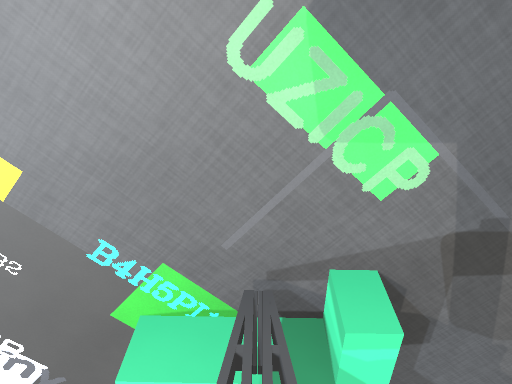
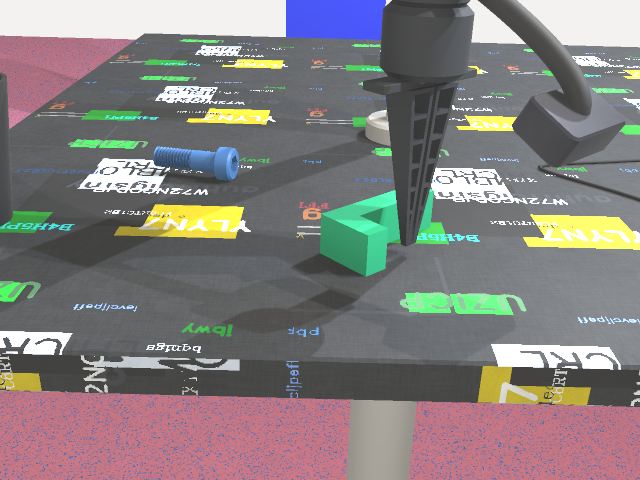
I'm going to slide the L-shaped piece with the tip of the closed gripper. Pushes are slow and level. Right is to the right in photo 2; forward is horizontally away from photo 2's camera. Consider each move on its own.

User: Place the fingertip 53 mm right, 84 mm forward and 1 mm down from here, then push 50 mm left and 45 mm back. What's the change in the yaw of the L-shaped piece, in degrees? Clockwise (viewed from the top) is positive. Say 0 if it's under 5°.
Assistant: 0

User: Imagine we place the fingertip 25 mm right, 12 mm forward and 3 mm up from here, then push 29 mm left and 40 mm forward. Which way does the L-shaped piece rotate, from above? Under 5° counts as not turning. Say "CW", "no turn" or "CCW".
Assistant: CCW

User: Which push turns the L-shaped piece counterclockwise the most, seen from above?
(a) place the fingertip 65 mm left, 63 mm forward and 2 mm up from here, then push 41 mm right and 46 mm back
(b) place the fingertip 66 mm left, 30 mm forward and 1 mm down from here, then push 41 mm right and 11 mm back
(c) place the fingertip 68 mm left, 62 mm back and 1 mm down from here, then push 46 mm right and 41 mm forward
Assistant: (c)
